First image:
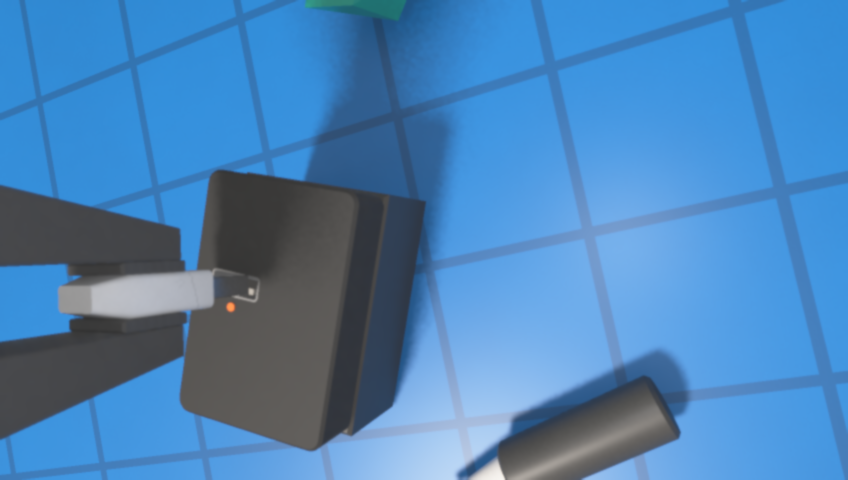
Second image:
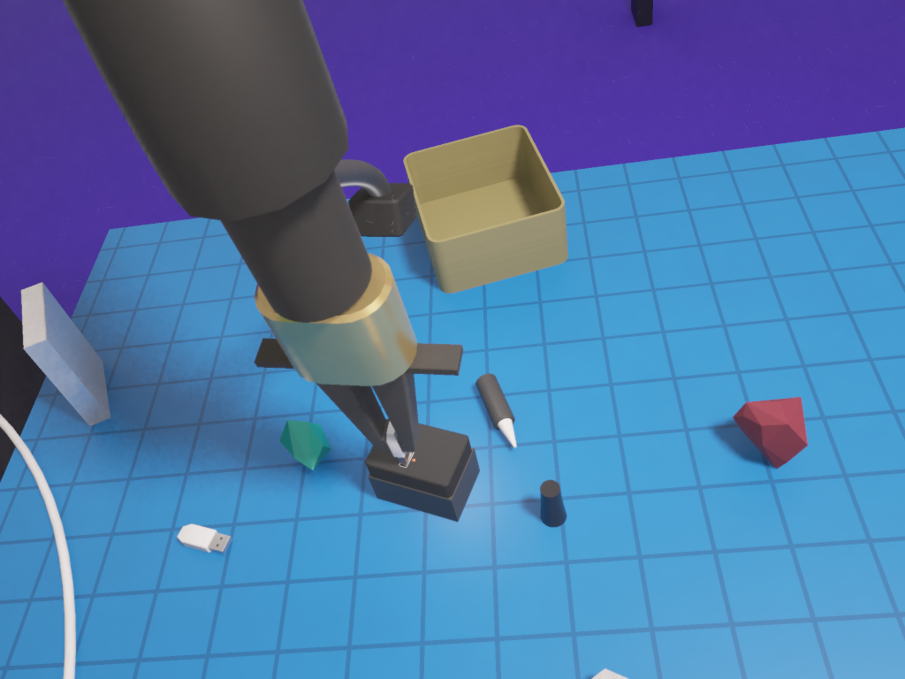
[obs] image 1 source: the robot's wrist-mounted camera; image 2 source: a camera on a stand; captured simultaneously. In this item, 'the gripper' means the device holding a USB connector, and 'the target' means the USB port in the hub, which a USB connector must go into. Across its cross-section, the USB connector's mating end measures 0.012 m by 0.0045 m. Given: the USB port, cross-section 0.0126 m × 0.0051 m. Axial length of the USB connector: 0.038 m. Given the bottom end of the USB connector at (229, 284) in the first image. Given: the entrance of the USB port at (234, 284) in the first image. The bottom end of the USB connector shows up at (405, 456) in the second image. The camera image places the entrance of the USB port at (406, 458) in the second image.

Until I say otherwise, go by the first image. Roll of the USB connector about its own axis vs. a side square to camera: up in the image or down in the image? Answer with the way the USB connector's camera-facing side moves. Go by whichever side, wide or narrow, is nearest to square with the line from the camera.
down
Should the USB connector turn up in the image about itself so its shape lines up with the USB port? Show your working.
Across its tip, its midline runs from (228, 275) to (229, 294)
Matched to the USB port, that would run from (230, 275) to (227, 294)
So it's rolled about 12° up in the image
=> no
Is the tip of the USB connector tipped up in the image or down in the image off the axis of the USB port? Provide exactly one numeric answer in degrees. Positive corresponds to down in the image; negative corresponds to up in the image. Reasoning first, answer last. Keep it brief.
Tip at (229, 284)
30 mm back along its center line: (115, 295)
If it were straight, that would be at (127, 296)
The difference has a component of 2.6 px up in the image
At about 5.37 px/mm, that's 2.6 / 5.37 = 0.5 mm
Its back end leans asin(0.5 / 30) = 1° that way, so its tip points down in the image
=> 1
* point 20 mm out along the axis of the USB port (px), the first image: (174, 292)
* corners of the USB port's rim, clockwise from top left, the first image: (214, 269), (258, 279), (255, 300), (211, 290)
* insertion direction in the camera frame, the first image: [0.33, -0.01, 0.94]
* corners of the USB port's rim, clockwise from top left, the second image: (407, 449), (414, 451), (406, 467), (399, 465)
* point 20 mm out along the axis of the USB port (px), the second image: (400, 441)
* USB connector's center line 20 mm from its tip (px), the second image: (398, 441)
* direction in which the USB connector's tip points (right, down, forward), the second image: [0.18, 0.58, 0.80]
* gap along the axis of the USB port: 2.2 mm
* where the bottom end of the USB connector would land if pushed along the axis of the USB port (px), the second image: (406, 458)
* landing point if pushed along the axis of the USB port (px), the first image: (235, 284)
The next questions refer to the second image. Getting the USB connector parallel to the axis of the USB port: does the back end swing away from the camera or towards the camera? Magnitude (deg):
5° away
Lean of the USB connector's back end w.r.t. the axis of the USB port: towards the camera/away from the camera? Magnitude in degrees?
5° towards
